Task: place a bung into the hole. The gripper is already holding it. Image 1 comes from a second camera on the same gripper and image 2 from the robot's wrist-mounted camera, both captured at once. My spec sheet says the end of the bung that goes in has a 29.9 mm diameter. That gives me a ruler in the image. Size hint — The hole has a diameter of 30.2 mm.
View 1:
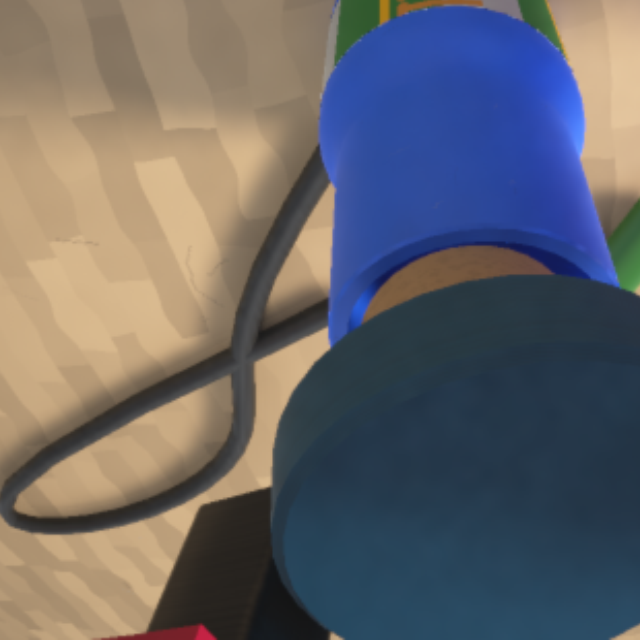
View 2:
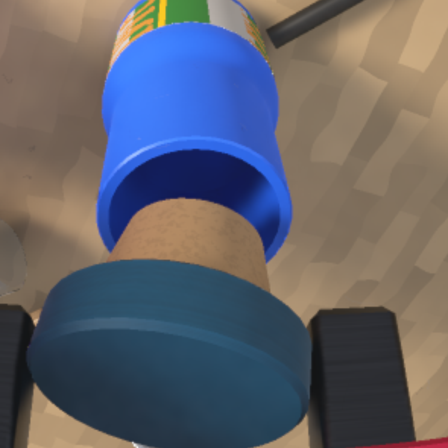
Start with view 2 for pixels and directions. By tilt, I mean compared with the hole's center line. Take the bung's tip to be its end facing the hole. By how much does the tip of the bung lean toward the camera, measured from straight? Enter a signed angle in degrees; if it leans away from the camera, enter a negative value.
9.0°
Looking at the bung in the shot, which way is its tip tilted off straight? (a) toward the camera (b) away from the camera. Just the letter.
a
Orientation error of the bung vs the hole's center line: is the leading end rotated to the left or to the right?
right
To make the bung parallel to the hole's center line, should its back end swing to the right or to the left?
right
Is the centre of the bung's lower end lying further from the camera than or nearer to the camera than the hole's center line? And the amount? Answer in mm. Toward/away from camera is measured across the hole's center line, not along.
further, 3.3 mm
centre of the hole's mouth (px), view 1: (478,336)
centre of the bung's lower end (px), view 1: (468,339)
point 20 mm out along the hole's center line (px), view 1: (498,482)
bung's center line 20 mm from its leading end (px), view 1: (503,463)
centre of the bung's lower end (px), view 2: (193,246)
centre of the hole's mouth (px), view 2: (194,221)
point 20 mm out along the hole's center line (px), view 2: (197,304)
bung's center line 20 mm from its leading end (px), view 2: (174,344)
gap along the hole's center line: 2.9 mm
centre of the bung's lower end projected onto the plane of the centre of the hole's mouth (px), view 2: (193,236)
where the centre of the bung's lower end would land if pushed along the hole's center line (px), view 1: (466,320)
